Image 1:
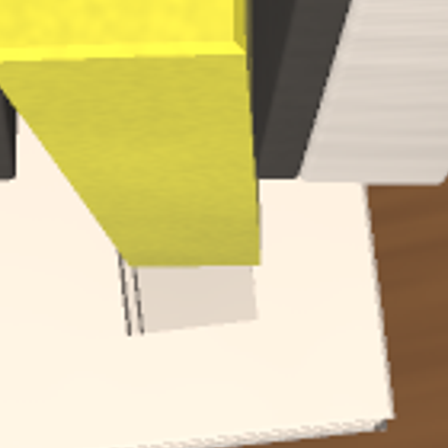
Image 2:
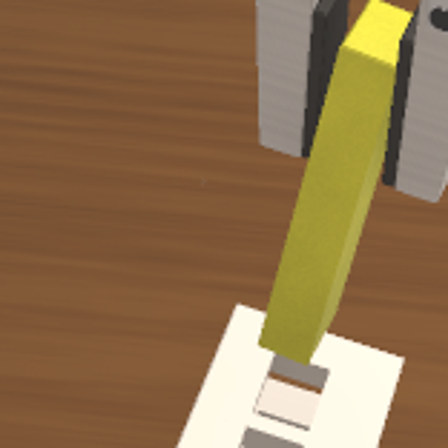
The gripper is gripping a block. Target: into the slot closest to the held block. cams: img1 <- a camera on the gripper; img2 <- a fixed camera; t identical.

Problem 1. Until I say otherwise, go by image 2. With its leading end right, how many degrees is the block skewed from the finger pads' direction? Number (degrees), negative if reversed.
-5

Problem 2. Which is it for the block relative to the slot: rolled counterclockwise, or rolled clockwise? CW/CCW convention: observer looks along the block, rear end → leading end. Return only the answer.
clockwise

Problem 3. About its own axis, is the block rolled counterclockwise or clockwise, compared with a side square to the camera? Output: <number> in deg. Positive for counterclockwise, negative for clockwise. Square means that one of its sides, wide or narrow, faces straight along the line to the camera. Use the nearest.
-9

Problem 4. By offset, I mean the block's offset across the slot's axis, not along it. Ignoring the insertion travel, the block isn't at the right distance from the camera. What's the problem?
It's too close to the camera.

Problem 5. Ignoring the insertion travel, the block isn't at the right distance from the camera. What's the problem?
It's too close to the camera.
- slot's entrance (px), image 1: (181, 231)
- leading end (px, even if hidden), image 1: (194, 167)
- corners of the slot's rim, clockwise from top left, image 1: (104, 144), (234, 128), (258, 319), (127, 335)
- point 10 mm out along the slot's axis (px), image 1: (175, 216)
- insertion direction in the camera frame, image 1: [0.08, -0.06, 0.99]
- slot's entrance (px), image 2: (291, 390)
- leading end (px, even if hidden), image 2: (296, 330)
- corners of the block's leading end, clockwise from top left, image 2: (288, 296), (332, 314), (305, 365), (259, 346)
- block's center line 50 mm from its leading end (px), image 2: (351, 145)
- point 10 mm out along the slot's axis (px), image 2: (301, 358)
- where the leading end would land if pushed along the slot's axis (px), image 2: (277, 395)
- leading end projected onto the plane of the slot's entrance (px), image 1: (203, 202)

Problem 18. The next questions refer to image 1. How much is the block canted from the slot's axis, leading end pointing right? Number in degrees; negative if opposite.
0
